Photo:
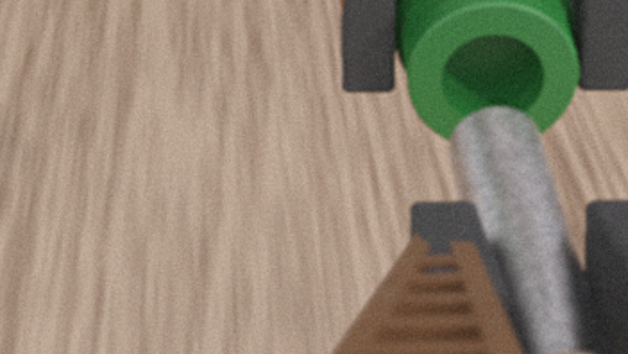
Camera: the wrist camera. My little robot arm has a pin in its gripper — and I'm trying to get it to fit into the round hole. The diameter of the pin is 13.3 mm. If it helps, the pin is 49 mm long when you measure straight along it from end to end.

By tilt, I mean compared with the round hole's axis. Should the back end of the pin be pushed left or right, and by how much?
Left, 3°

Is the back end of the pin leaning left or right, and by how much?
Right, 3°

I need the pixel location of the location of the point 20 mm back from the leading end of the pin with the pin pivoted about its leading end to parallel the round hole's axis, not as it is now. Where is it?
(509, 232)

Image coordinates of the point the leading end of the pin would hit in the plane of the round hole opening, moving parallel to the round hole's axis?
(485, 94)

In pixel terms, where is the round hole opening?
(492, 79)

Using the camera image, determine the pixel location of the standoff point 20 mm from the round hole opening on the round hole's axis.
(506, 154)

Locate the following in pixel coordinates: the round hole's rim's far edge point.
(500, 122)

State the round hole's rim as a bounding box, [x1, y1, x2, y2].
[441, 34, 544, 123]

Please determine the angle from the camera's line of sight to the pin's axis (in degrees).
36

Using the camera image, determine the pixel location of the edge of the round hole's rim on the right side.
(544, 70)

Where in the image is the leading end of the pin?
(494, 146)

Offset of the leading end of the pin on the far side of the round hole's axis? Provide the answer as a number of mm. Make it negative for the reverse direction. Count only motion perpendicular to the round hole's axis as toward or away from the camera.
2.4

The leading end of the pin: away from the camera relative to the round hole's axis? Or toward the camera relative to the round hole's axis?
away

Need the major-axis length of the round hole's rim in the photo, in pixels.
104

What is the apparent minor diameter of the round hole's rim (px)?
88
